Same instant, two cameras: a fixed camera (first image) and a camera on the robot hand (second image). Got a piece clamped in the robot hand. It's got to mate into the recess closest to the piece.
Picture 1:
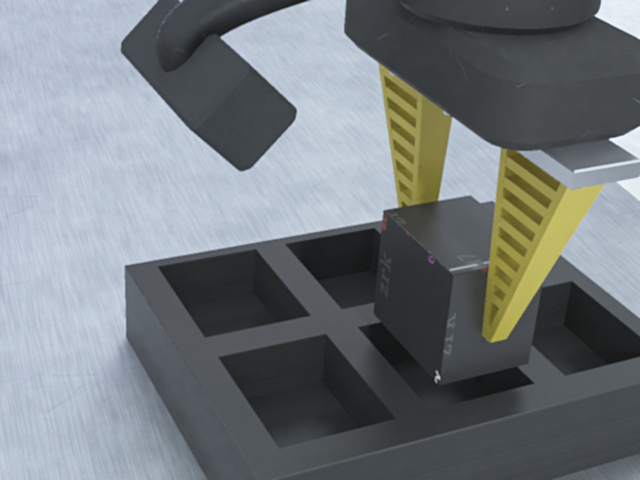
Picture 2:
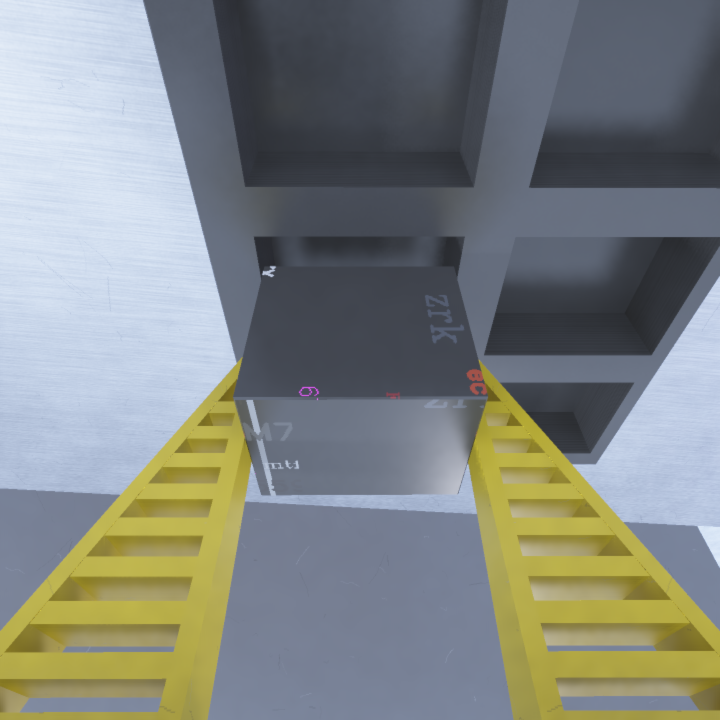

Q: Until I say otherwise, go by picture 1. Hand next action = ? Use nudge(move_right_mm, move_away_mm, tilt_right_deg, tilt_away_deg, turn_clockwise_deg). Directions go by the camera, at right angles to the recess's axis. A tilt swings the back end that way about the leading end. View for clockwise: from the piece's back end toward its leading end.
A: nudge(-1.1, -0.7, 0, 0, 0)
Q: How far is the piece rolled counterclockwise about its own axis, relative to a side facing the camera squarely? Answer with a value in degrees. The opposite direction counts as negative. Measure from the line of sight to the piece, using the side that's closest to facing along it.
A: 35.1
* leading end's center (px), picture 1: (448, 338)
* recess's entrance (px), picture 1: (443, 354)
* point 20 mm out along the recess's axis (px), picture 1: (449, 308)
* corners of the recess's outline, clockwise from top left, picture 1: (357, 327), (455, 306), (534, 383), (430, 410)
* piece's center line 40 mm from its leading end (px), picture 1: (461, 242)
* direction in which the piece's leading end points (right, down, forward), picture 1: [-0.06, 0.88, 0.48]
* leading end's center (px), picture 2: (359, 320)
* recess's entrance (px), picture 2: (359, 302)
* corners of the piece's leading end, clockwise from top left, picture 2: (264, 265), (453, 265), (436, 365), (281, 366)
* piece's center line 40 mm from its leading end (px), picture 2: (360, 437)
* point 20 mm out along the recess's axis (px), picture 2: (359, 350)
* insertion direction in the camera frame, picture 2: [-0.01, -0.71, 0.71]
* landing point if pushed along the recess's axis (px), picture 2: (359, 306)
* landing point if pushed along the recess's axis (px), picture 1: (446, 353)
